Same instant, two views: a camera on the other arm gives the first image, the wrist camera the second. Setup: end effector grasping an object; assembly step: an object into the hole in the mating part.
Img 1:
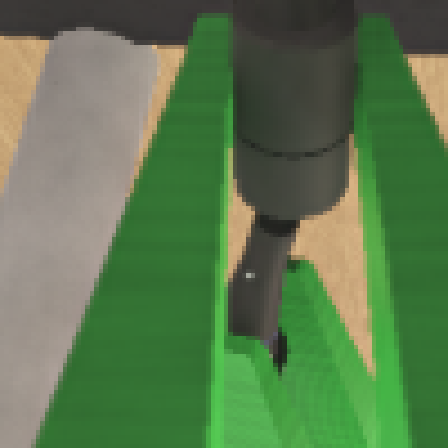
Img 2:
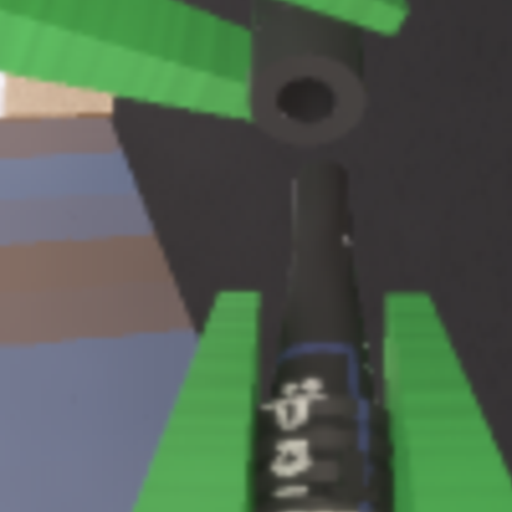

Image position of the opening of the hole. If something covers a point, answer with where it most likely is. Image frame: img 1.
(291, 178)
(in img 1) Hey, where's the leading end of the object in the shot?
(277, 219)
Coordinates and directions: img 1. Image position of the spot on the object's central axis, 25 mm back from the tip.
(243, 326)
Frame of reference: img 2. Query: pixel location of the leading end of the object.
(322, 175)
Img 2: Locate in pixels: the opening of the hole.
(307, 101)
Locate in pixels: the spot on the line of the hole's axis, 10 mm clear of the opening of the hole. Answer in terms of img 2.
(307, 160)
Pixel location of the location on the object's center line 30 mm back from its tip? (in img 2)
(322, 427)
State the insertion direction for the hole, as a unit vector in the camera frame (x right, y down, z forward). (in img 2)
[-0.01, -0.64, 0.77]
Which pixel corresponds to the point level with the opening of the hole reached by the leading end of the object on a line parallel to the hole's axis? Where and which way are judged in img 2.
(320, 118)
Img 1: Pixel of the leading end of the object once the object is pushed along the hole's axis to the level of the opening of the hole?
(277, 163)
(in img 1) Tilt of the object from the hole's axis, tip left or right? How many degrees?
right, 11°
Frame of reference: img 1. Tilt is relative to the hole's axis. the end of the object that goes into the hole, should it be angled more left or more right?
left
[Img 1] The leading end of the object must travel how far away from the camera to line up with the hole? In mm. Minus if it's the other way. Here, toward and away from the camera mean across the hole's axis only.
-2.4
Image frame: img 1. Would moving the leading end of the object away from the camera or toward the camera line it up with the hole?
toward
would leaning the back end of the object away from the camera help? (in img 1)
no
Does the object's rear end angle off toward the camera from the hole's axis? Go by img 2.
no
